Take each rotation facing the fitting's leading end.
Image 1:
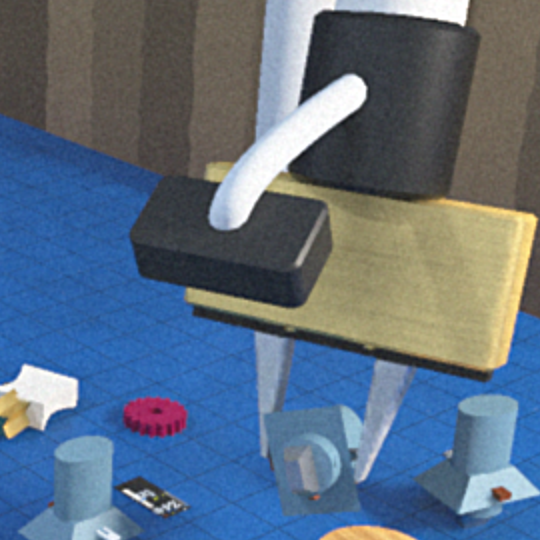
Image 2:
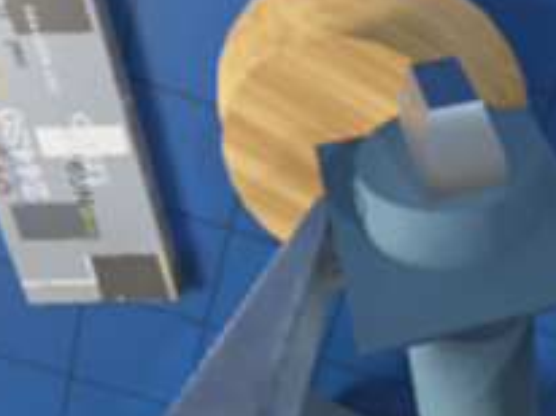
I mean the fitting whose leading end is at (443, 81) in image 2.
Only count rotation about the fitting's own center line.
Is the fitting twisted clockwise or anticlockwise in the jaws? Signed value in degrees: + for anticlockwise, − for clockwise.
20

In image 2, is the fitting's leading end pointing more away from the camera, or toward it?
toward

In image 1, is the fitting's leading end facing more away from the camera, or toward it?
toward

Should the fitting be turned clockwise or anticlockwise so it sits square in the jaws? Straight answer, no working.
clockwise
